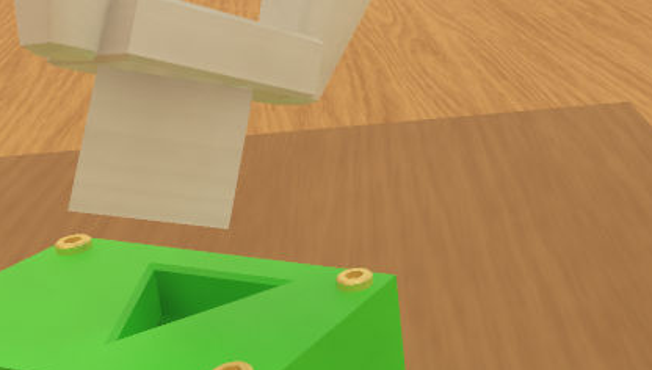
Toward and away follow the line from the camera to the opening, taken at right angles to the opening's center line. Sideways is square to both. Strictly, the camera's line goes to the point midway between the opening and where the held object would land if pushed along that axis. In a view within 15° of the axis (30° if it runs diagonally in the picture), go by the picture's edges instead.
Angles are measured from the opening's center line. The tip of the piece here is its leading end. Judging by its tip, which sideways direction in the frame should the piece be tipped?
Right

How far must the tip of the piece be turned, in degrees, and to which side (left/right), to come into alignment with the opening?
18.2 degrees, right

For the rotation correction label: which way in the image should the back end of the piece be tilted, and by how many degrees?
Left, 18.2°

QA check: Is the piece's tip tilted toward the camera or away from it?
The tip is tilted 18.7° toward the camera.

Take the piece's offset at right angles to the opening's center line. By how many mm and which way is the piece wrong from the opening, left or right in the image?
3.0 mm left

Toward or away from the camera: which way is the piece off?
Toward the camera

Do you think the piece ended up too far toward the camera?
Yes
